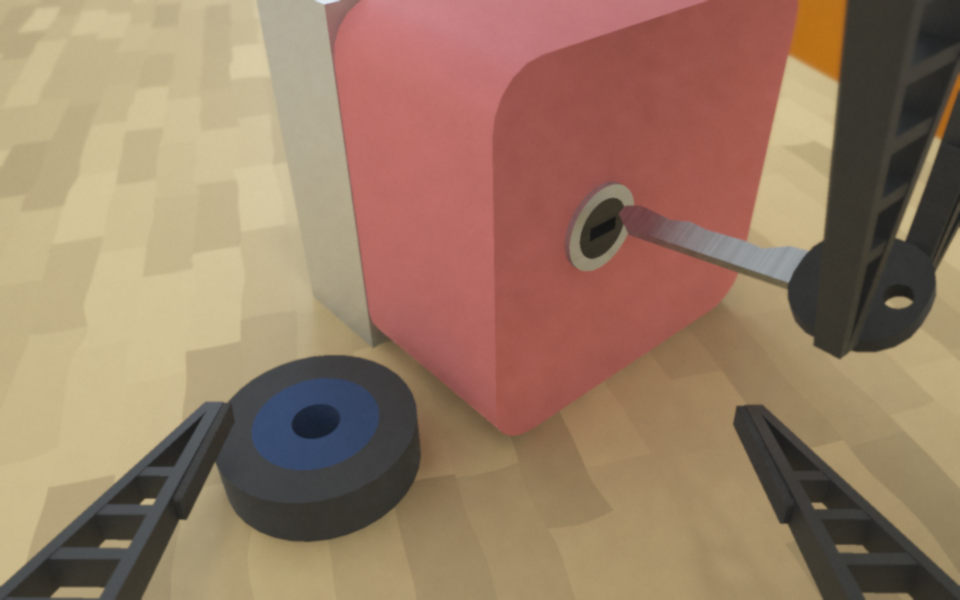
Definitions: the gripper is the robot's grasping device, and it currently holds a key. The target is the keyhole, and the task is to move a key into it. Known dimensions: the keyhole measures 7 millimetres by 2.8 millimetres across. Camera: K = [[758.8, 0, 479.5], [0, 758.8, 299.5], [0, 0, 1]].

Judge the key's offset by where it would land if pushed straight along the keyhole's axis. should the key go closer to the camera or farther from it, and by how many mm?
farther from the camera, 2.4 mm

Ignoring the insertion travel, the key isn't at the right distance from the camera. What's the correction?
Move it farther from the camera.

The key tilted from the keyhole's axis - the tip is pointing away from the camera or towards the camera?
away

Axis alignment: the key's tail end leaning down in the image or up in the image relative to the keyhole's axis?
up

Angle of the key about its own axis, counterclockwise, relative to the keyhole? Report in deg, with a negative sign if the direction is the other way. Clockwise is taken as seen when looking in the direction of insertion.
28

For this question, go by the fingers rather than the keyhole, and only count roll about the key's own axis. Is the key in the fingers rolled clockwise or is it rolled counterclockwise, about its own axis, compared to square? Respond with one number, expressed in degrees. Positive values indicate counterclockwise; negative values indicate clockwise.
28

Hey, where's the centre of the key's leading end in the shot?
(623, 213)

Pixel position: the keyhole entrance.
(602, 228)

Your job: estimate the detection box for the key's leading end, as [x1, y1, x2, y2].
[618, 205, 628, 221]

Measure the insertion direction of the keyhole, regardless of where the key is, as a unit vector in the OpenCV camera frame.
[-0.64, -0.45, 0.62]

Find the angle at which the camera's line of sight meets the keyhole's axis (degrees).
57 deg

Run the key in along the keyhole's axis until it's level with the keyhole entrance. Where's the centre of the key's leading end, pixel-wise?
(606, 205)
